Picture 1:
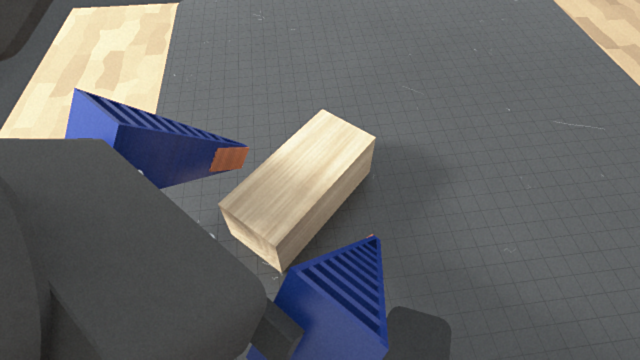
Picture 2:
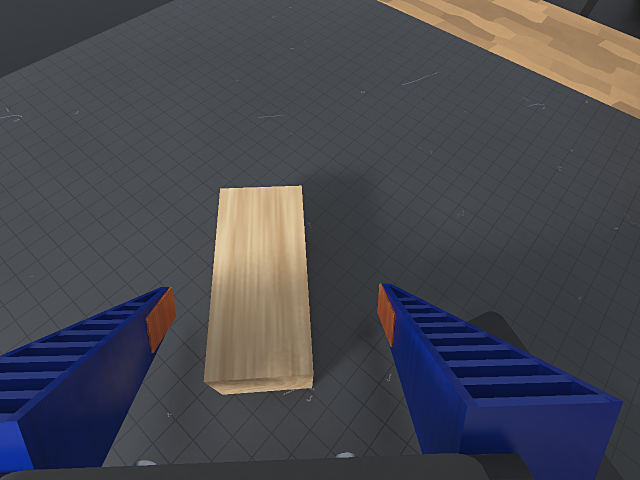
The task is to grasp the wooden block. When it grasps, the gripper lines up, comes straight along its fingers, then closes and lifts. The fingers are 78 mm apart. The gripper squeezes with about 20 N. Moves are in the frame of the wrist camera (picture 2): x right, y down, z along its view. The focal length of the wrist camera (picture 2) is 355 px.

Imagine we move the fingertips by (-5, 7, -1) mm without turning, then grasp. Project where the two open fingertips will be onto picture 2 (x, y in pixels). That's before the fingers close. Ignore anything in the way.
(159, 320) and (364, 316)

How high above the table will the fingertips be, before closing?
16 mm

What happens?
It's held firmly, and lifts cleanly.

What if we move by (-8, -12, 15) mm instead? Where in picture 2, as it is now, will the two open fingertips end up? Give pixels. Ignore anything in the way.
(171, 265) and (354, 263)

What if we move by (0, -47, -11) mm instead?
(161, 171) and (383, 170)

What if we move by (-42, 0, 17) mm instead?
(92, 294) and (276, 291)

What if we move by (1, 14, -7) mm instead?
(169, 343) and (383, 338)
